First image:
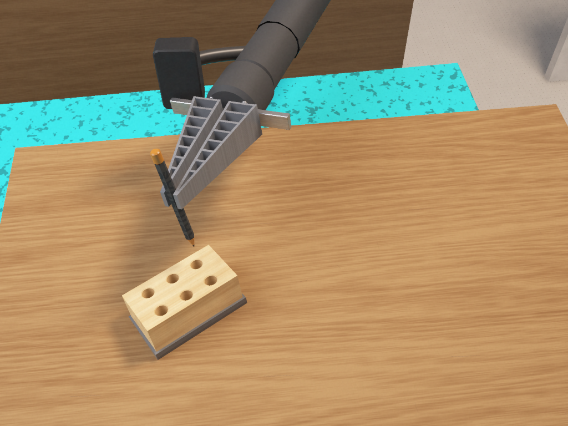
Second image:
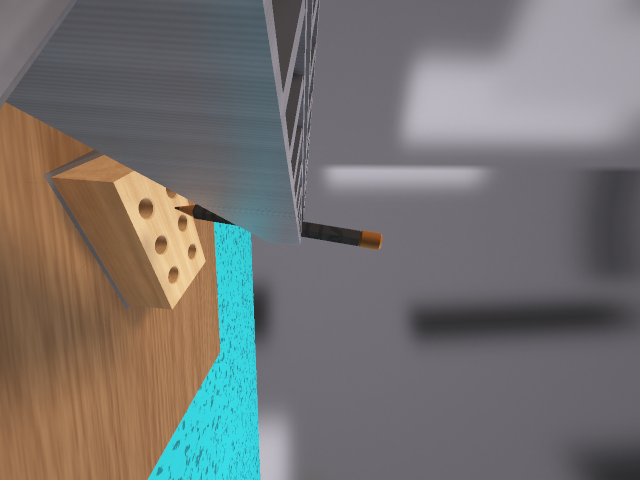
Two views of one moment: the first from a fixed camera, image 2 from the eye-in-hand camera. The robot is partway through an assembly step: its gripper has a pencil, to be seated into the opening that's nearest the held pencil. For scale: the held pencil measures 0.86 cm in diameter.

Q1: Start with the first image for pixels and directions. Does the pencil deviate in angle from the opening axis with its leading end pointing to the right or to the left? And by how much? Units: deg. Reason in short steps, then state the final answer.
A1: Leading end at [194, 246]
50 mm back along its center line: [177, 206]
If it were straight, that would be at [181, 206]
The difference has a component of 4.1 px to the left
At about 1.19 px/mm, that's 4.1 / 1.19 = 3.4 mm
Its tail end leans asin(3.4 / 50) = 4° that way, so its leading end points to the right
Answer: 4 deg right

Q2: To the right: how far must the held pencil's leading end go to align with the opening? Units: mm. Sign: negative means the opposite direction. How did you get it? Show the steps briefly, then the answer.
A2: Leading end at [194, 246], opening at [196, 264]
Gap along the axis ≈ 18.9 mm
Pushed straight in, it lands at [198, 260]
Its miss has a component of 2.9 px to the right
Scale that way ≈ 1.1 px/mm
Offset = 2.9 / 1.1 = 2.6 mm
Answer: -2.6

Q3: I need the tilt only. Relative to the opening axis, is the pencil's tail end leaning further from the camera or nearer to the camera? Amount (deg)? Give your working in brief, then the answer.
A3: If it were straight, the pencil would be seen about 45° from end-on
It's seen about 48° from end-on
Its tail end leans 48 - 45 = 3° further from the camera, so its leading end points nearer to the camera
Answer: 3 deg further

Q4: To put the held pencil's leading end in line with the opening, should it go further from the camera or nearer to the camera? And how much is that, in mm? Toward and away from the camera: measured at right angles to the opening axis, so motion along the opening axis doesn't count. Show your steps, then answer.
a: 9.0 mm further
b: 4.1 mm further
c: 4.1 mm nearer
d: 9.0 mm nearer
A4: The first image: leading end at [194, 246], opening at [196, 264]
The second image: leading end at [175, 207], opening at [147, 208]
Let g be the gap along the axis, d the offset away from the first image's camera, and s the offset to the right in the first image
s ≈ 2.6 mm
In the first image it looks 15.8 mm out along the axis: 0.68 g + 0.73 d = 15.8
In the second image it looks 12.3 mm out along the axis: 0.8 g - 0.59 d - 0.15 s = 12.3
Solving: g = 18.9 mm, d = 4.1 mm
Answer: c
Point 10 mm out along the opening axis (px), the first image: [194, 256]
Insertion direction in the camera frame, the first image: [0.11, 0.71, 0.70]
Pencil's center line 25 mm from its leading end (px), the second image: [219, 215]
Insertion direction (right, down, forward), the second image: [-0.99, -0.08, 0.06]
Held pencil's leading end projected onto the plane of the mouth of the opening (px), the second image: [141, 205]

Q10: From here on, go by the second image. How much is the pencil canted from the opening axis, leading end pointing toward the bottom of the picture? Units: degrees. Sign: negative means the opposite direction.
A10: -5

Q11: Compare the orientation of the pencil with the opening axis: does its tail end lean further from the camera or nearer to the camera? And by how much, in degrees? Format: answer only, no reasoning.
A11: 2 deg nearer

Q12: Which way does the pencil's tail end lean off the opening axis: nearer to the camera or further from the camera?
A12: Nearer
